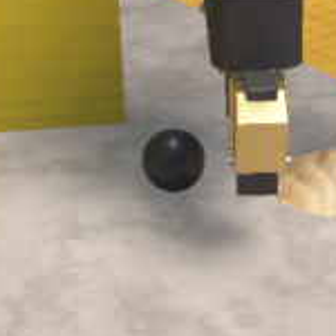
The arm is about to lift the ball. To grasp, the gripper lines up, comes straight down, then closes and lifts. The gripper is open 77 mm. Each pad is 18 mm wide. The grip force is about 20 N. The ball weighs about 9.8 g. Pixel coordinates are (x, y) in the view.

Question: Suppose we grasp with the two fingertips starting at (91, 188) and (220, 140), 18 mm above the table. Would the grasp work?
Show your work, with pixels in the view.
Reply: Way in: clear.
The fingers overlap it by 13 mm from their tips.
Width at the pads: 30 mm
Once gripped, the pads press on it about 10° from head-on.
Weight: about 9.8 g
Center of mass: (173, 160), 2 mm horizontally from the middle of where it's gripped
The pads can hold that.
Answer: Yes.
